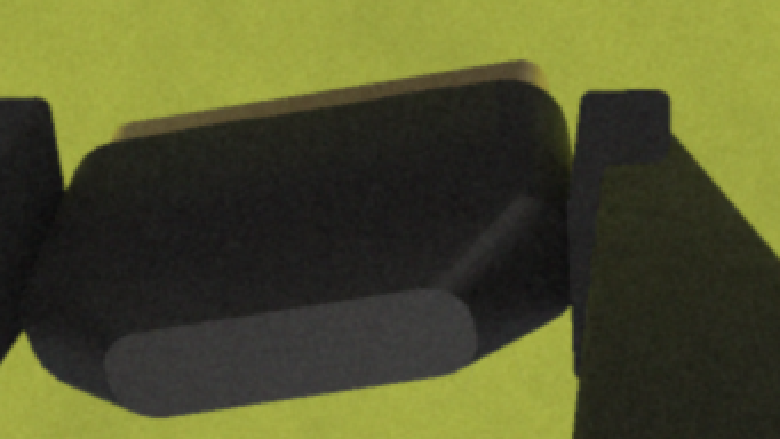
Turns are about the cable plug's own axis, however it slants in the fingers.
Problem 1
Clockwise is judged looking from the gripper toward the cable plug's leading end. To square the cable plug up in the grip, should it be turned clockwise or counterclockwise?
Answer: Clockwise
